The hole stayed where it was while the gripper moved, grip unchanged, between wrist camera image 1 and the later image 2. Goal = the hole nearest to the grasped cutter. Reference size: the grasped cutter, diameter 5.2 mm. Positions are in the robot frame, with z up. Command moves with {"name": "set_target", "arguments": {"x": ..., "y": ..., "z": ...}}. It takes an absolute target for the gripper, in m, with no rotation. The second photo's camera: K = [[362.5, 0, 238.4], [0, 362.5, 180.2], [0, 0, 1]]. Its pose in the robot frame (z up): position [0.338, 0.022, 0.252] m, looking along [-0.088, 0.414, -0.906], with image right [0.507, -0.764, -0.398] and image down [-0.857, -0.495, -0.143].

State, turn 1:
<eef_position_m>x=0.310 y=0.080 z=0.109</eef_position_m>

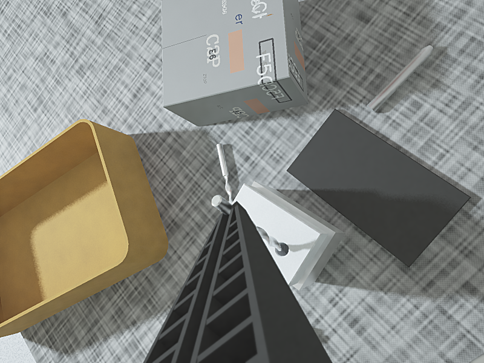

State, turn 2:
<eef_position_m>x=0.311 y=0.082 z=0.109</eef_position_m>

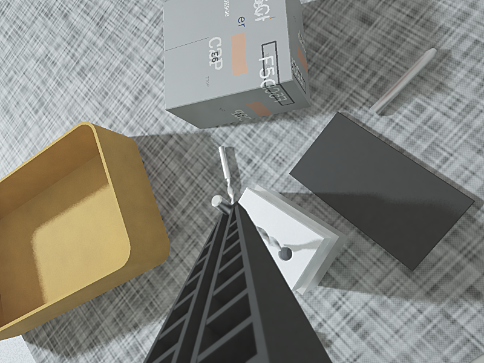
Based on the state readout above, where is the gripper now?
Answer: x=0.311 y=0.082 z=0.109
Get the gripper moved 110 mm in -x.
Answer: {"name": "set_target", "arguments": {"x": 0.201, "y": 0.082, "z": 0.109}}
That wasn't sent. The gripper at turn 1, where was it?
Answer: x=0.310 y=0.080 z=0.109
